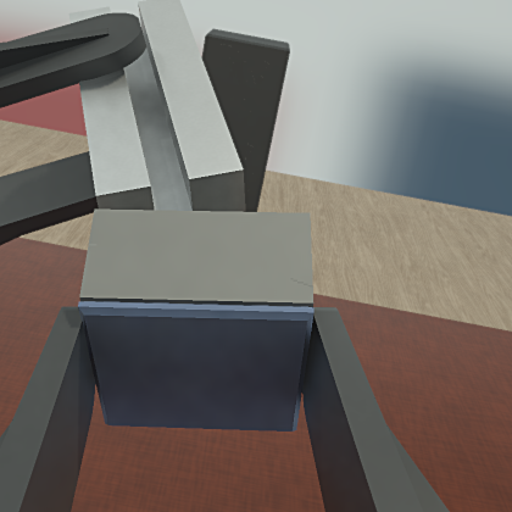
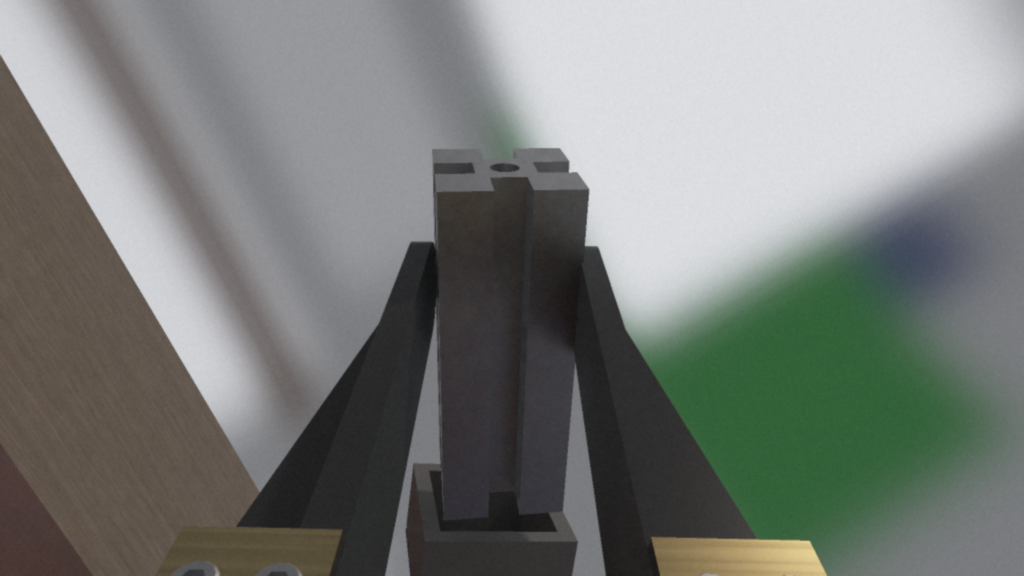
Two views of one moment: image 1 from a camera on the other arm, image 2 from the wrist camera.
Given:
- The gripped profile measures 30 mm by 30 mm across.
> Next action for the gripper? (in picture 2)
Tilt the gripped profile's rear end 5 degrees right and 15 degrees away from the camera, pivoting on its tip. Twist it 3 degrees counterclockwise, as seen from its rear end. Move the gripped profile 1.1 mm left and 5.9 mm away from the camera. Then guide it straight in.

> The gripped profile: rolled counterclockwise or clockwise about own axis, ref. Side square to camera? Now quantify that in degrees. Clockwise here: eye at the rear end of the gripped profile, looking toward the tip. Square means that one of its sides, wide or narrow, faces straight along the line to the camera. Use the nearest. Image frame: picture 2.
Counterclockwise, 7 degrees

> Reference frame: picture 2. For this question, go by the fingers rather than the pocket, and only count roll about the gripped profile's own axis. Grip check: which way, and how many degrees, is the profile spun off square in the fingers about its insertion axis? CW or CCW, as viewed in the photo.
CCW 8°

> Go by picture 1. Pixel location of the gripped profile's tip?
(177, 240)

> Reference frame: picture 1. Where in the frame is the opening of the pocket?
(203, 280)

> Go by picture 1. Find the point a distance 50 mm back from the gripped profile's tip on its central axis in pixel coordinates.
(147, 119)

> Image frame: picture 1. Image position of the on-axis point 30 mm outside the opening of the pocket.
(209, 177)

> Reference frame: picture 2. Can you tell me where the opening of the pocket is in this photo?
(489, 499)

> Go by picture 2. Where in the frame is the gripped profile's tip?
(497, 474)

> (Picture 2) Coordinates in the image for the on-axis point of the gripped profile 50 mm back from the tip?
(501, 311)

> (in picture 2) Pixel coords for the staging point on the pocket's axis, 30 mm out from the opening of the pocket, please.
(503, 399)

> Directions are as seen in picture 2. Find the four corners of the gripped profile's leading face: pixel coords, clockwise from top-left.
(439, 441), (542, 435), (562, 511), (443, 520)

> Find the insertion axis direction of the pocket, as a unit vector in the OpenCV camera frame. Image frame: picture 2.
[-0.14, 0.97, 0.21]

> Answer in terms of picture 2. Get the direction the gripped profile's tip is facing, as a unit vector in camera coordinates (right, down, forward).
[-0.03, 0.89, 0.45]

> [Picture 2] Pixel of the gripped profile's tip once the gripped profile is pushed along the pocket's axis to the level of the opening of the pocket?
(491, 511)

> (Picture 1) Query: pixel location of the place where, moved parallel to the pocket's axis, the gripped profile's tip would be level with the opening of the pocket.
(174, 280)

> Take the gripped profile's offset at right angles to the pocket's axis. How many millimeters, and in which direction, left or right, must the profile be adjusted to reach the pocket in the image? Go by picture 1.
5.9 mm, right
